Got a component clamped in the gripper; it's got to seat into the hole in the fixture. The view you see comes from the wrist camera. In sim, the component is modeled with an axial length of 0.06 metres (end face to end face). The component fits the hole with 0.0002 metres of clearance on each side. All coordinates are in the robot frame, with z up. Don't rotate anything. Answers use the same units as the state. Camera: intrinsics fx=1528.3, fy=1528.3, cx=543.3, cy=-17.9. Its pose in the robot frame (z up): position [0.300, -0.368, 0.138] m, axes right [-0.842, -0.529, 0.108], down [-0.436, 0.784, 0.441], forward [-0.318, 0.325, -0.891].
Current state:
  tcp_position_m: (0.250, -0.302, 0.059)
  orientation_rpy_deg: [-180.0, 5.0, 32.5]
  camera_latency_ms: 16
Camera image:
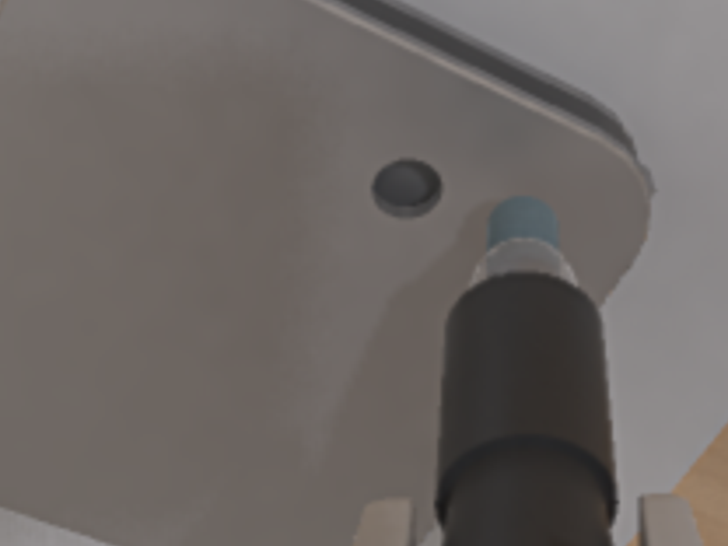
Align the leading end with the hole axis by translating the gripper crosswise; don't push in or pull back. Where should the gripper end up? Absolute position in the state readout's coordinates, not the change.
(0.258, -0.296, 0.059)

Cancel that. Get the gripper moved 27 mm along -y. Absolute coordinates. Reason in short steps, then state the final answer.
Now at (0.250, -0.302, 0.059)
Move by (0.000, -0.027, 0.000)
x: 0.250 + 0.000 = 0.250
y: -0.302 - 0.027 = -0.329
z: 0.059 + 0.000 = 0.059
Answer: (0.250, -0.329, 0.059)
